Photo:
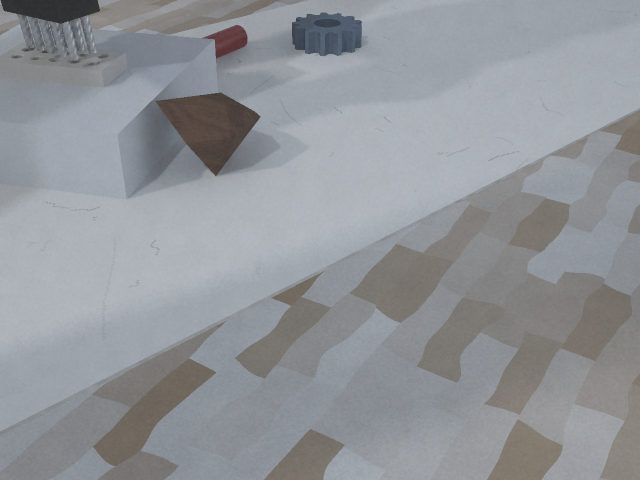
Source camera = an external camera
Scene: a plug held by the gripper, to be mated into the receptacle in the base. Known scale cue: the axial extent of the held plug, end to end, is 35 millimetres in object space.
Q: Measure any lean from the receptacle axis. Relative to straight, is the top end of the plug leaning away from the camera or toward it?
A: It leans 4 degrees away from the camera.
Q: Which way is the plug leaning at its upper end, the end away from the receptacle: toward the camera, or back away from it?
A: Back away from it
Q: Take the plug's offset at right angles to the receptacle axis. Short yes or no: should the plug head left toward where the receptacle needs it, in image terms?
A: Yes
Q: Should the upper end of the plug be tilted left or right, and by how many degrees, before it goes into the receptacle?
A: Right, 5 degrees
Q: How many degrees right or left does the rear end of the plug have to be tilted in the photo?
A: 5° right.
